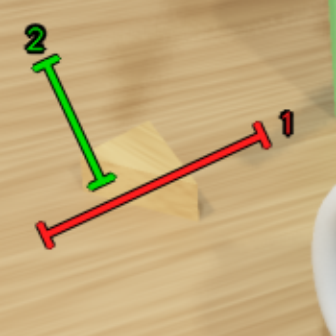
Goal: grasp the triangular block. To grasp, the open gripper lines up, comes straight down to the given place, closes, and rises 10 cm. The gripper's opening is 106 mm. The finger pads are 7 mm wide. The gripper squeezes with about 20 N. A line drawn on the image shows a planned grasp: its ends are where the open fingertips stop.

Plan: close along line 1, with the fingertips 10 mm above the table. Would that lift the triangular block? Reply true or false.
true
